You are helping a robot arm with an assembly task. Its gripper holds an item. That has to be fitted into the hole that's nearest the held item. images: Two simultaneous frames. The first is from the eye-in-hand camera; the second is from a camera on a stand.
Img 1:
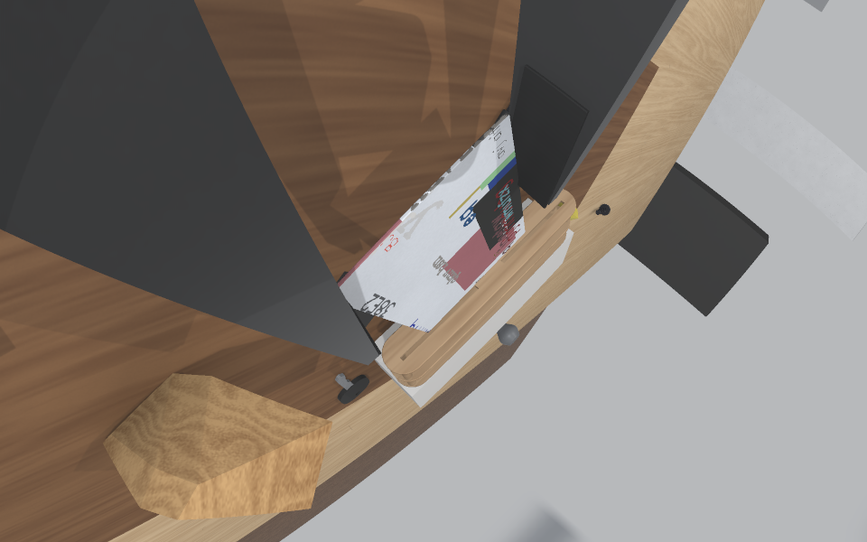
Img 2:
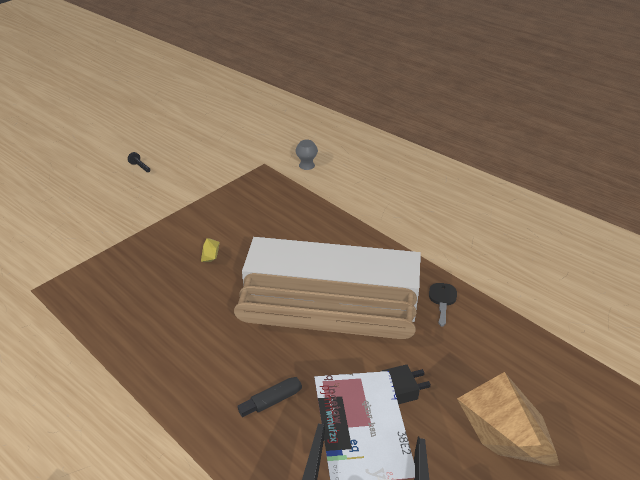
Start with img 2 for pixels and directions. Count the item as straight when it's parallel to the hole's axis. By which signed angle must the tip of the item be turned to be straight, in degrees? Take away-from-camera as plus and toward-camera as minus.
-4°

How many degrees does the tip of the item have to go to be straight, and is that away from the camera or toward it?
4°, toward the camera

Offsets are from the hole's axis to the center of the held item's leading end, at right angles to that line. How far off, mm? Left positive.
9.5 mm

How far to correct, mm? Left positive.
-9.5 mm

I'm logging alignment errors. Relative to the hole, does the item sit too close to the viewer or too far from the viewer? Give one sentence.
It sits too close to the viewer.

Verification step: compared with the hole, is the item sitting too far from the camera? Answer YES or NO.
NO

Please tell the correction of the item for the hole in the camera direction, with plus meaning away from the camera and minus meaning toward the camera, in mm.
+16.7 mm

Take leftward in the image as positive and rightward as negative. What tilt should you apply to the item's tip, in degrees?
-15°

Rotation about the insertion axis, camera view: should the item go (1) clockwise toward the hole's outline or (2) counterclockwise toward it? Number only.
2

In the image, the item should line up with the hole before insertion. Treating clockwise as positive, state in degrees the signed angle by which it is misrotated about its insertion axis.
+2°

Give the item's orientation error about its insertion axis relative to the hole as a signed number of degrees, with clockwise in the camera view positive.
2°
